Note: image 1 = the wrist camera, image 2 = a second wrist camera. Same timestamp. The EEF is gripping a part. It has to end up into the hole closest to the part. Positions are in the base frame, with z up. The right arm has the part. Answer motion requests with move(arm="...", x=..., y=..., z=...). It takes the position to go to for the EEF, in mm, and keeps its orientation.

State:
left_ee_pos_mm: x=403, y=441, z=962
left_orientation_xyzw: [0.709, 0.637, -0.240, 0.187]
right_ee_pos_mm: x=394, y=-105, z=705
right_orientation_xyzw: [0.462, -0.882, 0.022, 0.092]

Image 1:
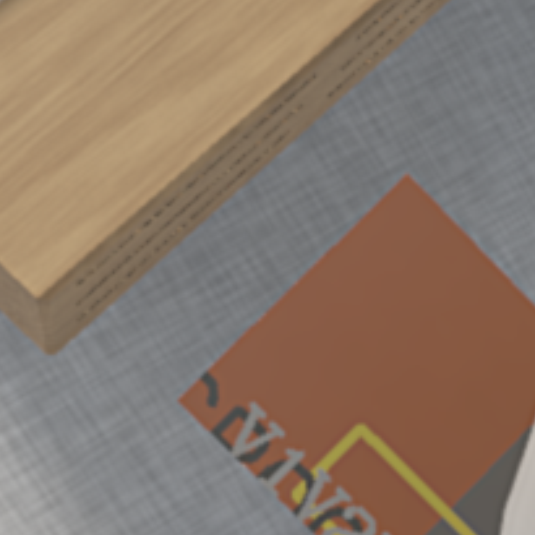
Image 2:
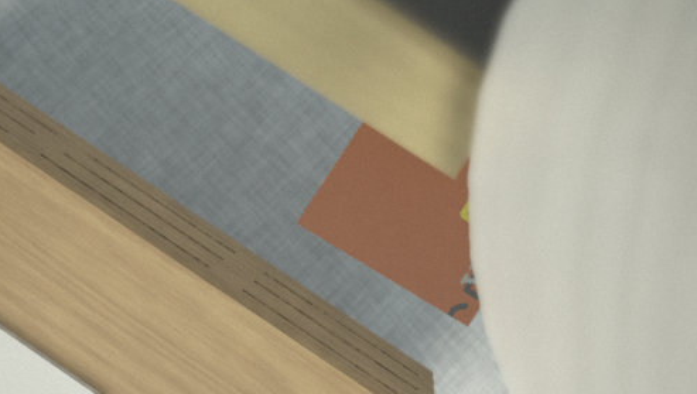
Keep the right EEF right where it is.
move(arm="right", x=394, y=-105, z=705)
